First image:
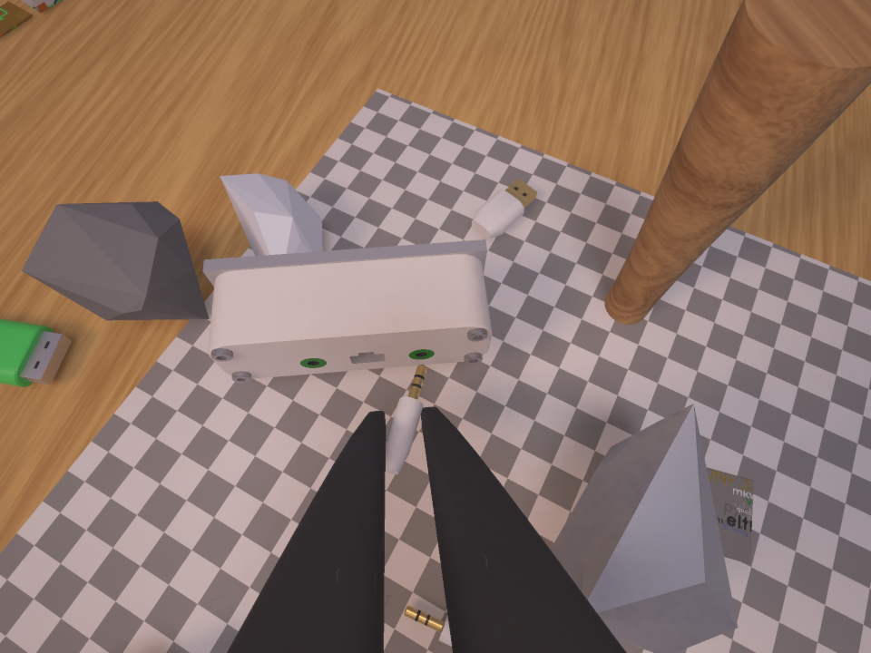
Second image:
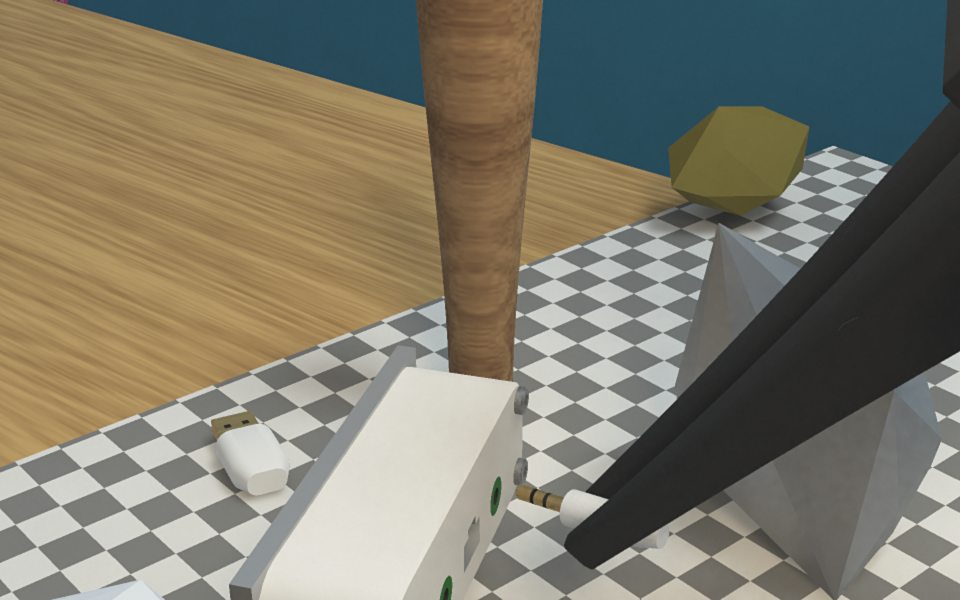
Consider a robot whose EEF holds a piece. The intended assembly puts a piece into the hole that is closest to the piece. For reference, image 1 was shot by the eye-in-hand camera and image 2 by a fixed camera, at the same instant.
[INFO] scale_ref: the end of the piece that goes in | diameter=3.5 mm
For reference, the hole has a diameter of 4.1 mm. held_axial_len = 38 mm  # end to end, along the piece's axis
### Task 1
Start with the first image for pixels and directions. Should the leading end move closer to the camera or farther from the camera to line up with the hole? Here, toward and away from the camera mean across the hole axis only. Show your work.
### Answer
The first image: leading end at (422, 366), hole at (421, 354)
The second image: leading end at (518, 491), hole at (495, 496)
Let g be the gap along the axis, d the offset away from the first image's camera, and s the offset to the right in the first image
s ≈ 0.0 mm
In the first image it looks 4.1 mm out along the axis: 0.92 g + 0.39 d = 4.1
In the second image it looks -1.9 mm across the axis (down is positive): 0.8 d - 0.6 s = -1.9
Solving: g = 5.5 mm, d = -2.4 mm
Final answer: Farther
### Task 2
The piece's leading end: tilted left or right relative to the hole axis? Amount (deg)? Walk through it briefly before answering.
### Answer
Leading end at (422, 366)
30 mm back along its center line: (397, 447)
If it were straight, that would be at (430, 453)
The difference has a component of 32.1 px left
At about 3.15 px/mm, that's 32.1 / 3.15 = 10.2 mm
Its back end leans asin(10.2 / 30) = 20° that way, so its leading end points right
Final answer: 20° right
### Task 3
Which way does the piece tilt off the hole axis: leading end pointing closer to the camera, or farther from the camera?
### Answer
Farther
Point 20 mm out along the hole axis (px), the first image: (426, 409)
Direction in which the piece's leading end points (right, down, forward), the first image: [0.26, -0.82, 0.51]
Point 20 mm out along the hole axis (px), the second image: (581, 510)
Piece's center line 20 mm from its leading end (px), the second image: (592, 514)
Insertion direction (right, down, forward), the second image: [-0.96, -0.13, 0.25]
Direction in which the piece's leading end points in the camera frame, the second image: [-0.80, -0.18, 0.57]
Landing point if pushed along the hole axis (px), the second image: (495, 487)
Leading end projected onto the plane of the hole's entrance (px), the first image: (421, 351)
